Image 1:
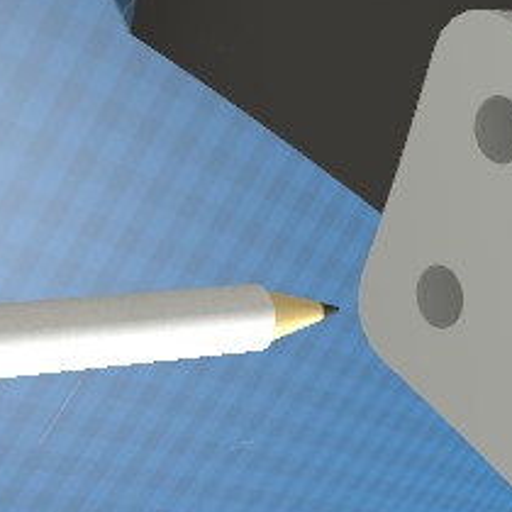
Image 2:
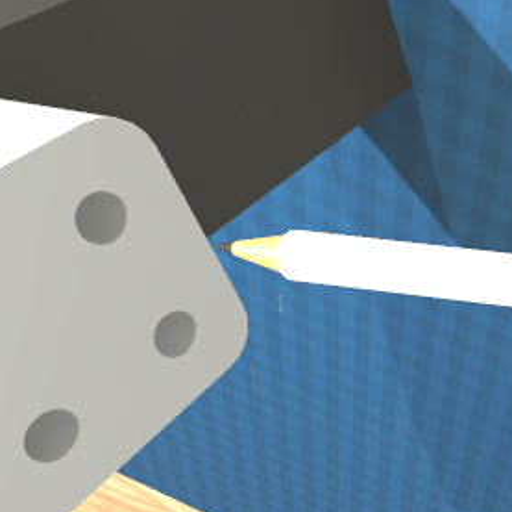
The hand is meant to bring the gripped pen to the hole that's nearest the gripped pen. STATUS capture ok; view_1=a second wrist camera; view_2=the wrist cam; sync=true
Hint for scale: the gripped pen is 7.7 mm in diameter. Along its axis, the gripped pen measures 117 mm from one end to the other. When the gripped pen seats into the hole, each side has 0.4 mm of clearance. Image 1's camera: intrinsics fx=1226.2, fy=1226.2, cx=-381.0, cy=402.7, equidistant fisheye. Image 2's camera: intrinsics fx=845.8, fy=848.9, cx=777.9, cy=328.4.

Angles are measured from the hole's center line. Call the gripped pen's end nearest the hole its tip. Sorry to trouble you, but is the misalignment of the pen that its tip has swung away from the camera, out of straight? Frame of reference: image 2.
No
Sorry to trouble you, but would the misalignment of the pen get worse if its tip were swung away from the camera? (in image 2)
No
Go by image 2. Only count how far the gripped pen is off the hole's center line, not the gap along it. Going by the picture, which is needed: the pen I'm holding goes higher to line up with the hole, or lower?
higher
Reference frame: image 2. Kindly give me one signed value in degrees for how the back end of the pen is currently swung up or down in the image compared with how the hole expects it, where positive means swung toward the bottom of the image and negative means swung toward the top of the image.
-4°
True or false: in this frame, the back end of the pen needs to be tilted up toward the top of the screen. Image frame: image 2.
False
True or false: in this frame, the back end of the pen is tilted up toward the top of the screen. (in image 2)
True
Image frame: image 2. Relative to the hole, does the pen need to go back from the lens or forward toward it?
Forward toward the lens, 0.7 mm.
